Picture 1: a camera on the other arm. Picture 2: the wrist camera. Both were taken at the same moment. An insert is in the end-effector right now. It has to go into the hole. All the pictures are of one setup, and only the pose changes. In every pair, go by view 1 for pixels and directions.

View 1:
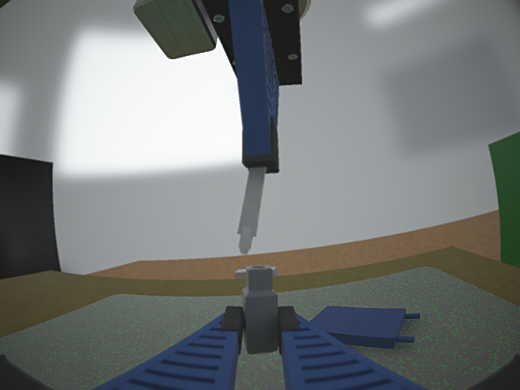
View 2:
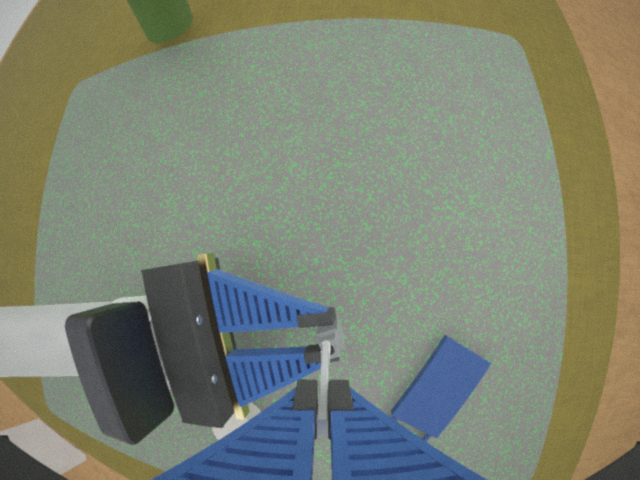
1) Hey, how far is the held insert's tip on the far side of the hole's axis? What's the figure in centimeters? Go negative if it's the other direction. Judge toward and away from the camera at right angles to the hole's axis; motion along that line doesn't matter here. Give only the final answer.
-0.02
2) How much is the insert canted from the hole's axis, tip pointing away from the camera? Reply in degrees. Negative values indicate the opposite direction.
1
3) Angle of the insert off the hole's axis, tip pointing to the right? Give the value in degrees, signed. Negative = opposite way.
-10
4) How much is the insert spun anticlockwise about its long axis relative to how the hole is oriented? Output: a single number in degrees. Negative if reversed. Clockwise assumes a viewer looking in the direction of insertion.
-20
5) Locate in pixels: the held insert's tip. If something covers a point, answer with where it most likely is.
(243, 253)

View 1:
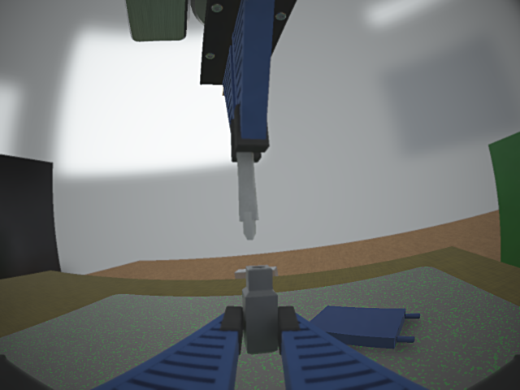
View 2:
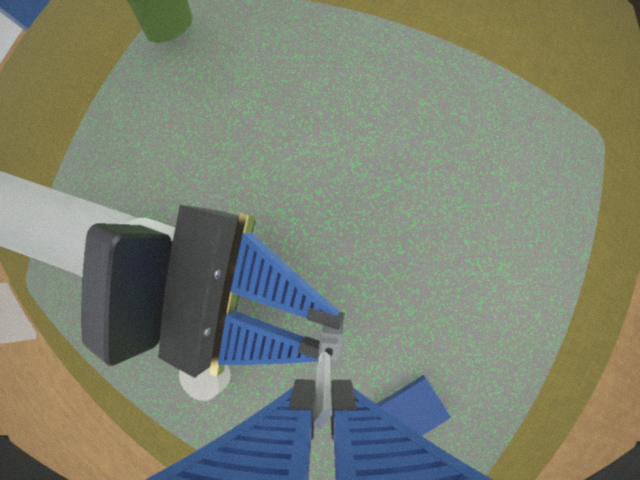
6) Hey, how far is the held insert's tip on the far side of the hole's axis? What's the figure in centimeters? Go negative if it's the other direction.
-0.21
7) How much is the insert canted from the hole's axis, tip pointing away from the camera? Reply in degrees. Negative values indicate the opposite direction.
-5
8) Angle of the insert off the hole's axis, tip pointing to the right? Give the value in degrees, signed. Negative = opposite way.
3
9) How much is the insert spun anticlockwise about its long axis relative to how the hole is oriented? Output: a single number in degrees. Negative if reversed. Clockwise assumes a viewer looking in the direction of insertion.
-24
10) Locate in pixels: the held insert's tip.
(250, 240)
